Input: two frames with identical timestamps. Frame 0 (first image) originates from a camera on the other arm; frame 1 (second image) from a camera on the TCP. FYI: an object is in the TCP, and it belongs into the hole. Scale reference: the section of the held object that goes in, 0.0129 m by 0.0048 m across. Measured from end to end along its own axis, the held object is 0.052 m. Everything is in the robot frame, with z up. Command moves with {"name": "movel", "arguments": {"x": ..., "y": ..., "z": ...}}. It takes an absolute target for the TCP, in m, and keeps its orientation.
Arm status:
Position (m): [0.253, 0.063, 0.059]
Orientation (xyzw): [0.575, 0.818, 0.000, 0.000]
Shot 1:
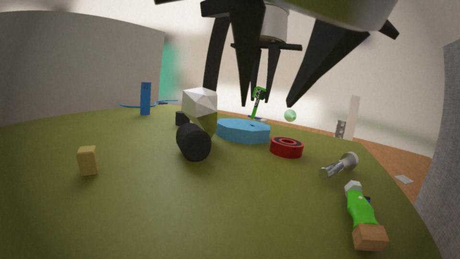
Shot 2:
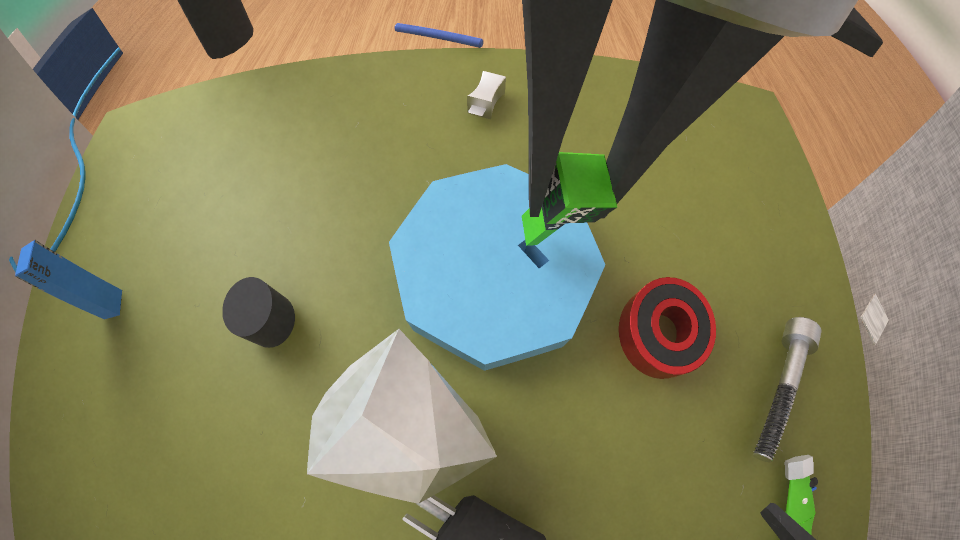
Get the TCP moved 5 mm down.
{"name": "movel", "arguments": {"x": 0.253, "y": 0.063, "z": 0.054}}
